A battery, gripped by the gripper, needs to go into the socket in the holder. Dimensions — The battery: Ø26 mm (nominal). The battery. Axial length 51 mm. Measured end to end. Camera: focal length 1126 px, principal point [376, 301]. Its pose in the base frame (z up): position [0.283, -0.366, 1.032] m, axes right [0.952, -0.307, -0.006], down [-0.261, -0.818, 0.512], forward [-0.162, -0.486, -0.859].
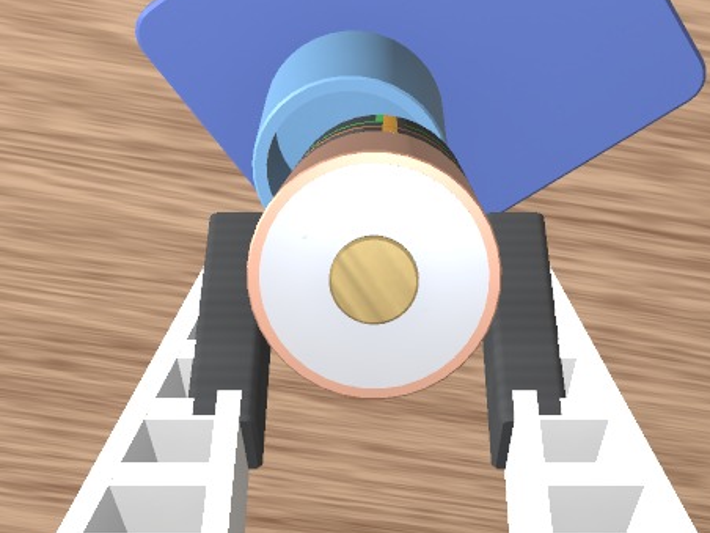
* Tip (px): [379, 205]
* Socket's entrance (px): [350, 171]
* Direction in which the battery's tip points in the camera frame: [0.01, -0.23, 0.97]
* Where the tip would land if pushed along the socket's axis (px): [379, 147]
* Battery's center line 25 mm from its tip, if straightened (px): [378, 292]

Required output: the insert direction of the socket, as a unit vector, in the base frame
[0.00, 0.00, -1.00]

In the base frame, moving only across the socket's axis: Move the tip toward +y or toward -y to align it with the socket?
-y

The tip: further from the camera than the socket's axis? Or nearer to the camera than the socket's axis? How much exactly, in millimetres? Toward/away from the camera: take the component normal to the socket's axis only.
4.4 mm nearer

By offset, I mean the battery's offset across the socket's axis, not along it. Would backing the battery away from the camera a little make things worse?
No

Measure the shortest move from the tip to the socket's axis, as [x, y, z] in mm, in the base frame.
[-5.8, -2.6, 0.0]

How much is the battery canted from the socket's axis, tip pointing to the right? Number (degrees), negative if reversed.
1

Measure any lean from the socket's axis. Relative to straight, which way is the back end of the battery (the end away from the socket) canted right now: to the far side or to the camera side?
Camera side
